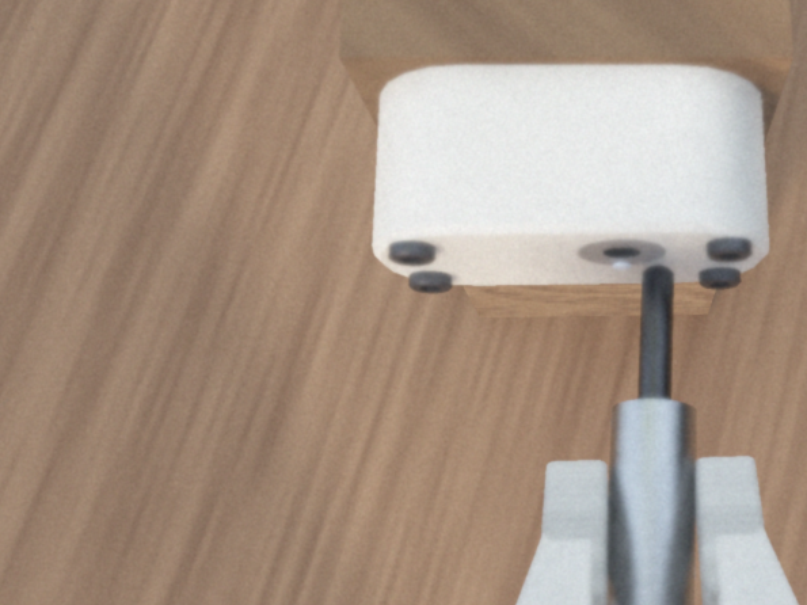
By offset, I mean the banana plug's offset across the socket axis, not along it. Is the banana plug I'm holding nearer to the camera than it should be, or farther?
It's farther than it should be.
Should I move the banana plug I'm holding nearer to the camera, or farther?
I should move it nearer.
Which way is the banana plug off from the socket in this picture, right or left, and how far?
Right, 4 mm
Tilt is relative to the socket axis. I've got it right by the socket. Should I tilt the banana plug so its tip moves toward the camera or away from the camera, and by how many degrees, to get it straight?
Tip toward the camera, 6.7°
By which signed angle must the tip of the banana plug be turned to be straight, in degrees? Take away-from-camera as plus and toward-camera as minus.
-6.7°
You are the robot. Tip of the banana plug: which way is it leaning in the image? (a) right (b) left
a
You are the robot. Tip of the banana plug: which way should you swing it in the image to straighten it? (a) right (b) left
b
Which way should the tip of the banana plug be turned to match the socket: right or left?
Left
